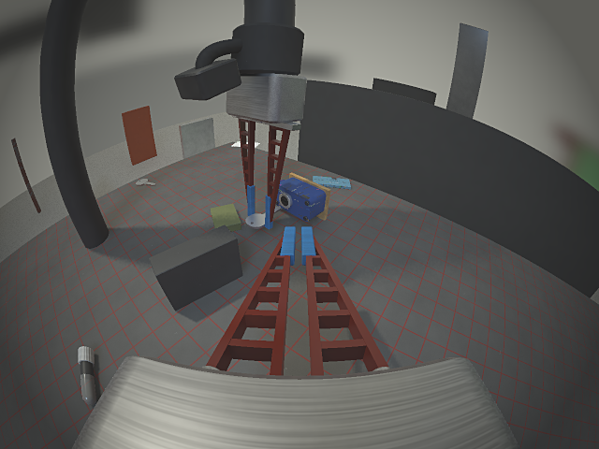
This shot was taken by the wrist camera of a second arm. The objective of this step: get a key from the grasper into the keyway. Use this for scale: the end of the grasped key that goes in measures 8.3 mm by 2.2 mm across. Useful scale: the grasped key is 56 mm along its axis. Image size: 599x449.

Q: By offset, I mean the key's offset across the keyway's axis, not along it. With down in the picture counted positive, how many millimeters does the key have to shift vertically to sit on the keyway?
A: -4.1 mm
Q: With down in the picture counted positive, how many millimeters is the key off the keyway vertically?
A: 4.1 mm
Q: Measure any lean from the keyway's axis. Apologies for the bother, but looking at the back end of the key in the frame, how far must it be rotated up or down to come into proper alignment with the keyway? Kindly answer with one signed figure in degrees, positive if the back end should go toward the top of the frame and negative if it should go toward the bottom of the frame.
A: +2°
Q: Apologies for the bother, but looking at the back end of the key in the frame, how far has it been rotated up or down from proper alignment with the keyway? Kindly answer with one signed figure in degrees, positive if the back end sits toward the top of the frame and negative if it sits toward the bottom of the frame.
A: -2°
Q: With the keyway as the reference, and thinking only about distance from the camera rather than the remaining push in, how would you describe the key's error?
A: Further from the camera than the target
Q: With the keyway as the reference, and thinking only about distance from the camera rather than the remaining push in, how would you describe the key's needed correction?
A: Closer to the camera
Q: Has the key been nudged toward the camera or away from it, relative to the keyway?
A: Away from it
